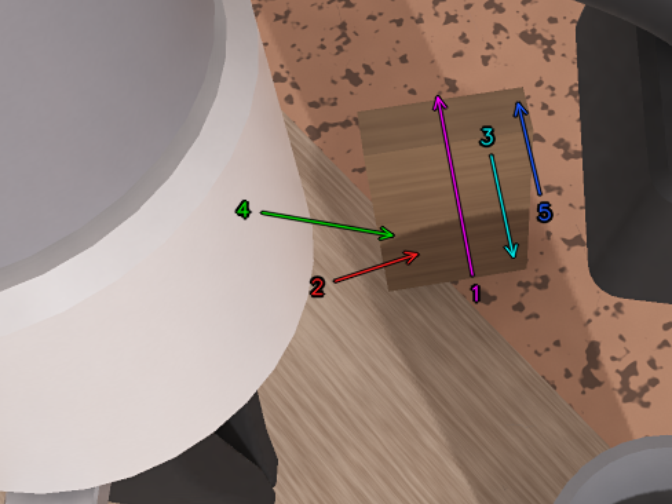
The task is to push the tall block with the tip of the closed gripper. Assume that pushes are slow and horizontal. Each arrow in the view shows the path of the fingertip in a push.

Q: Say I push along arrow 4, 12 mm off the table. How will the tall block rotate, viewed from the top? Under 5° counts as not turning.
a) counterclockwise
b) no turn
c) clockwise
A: b

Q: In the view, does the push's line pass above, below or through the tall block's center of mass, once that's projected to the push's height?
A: Through it

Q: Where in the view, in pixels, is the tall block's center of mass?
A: (450, 198)

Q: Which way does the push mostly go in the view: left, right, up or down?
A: right

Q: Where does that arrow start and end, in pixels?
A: From (262, 212) to (391, 235)
